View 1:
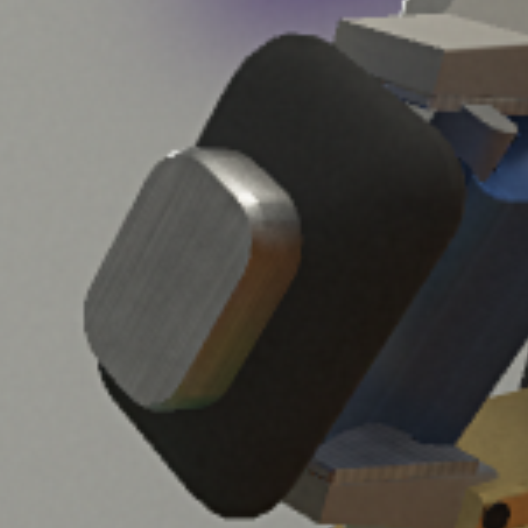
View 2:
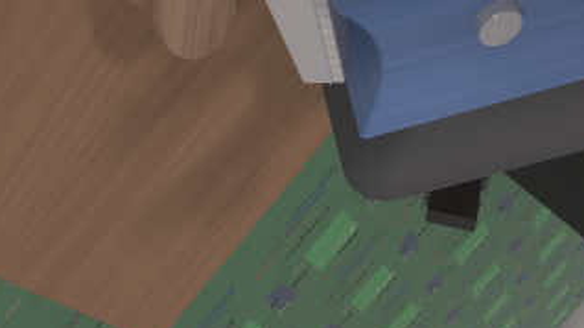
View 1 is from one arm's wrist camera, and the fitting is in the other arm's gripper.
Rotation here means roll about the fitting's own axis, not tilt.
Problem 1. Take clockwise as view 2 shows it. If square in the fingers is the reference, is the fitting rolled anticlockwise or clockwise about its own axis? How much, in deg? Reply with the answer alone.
Anticlockwise, 19°
